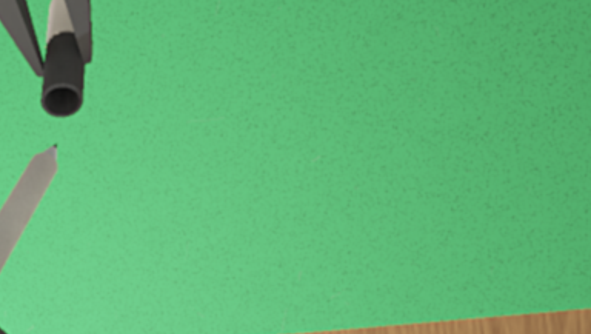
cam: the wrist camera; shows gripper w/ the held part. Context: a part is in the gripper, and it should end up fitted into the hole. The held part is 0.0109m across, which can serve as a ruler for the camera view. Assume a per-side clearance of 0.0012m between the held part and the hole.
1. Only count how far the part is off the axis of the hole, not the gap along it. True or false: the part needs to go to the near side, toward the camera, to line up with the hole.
True
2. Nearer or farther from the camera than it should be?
farther
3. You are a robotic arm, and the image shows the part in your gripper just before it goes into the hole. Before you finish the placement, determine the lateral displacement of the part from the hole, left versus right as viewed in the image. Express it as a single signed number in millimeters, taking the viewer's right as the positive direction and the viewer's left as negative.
-0.9 mm
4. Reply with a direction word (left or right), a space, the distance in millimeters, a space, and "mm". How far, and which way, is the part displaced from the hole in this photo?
left 0.9 mm
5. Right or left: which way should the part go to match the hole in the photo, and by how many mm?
Right, 0.9 mm
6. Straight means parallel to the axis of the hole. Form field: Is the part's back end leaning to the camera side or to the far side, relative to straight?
The back end leans 10° to the camera side.
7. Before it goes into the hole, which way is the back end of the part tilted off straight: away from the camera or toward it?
The back end is tilted 10° toward the camera.
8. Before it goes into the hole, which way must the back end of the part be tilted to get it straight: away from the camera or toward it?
The back end must be tilted 10° away from the camera.
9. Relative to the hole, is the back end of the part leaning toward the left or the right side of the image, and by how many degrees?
Toward the left side, 16 degrees
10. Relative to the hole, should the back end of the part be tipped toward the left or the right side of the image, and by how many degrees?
Toward the right side, 16 degrees
